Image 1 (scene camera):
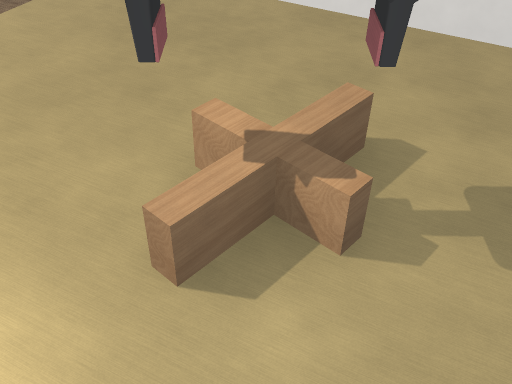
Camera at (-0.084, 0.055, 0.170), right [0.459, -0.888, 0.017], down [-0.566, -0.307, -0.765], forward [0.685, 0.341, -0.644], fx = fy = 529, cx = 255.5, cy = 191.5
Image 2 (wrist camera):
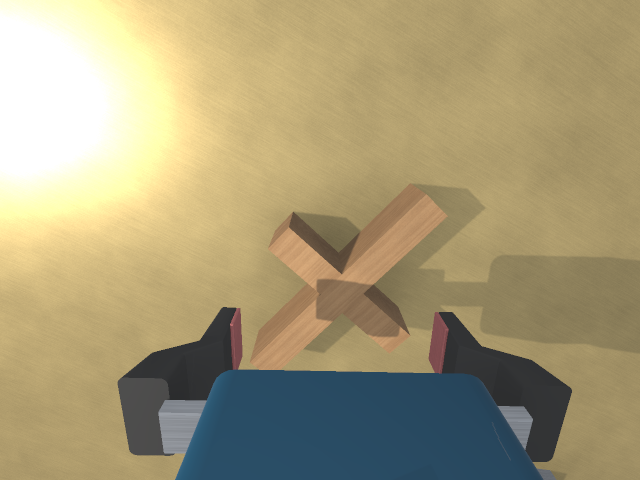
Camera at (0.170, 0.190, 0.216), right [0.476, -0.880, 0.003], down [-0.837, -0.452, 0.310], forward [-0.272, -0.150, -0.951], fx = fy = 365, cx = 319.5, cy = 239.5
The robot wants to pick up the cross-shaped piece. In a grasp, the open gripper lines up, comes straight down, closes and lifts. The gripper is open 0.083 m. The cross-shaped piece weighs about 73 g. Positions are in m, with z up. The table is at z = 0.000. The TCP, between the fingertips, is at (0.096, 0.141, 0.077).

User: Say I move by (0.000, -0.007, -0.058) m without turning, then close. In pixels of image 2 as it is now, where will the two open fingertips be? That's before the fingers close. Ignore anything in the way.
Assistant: (272, 282) and (412, 285)

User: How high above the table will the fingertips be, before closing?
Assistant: 0.019 m

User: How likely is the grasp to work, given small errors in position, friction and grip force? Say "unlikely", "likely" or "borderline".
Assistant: likely
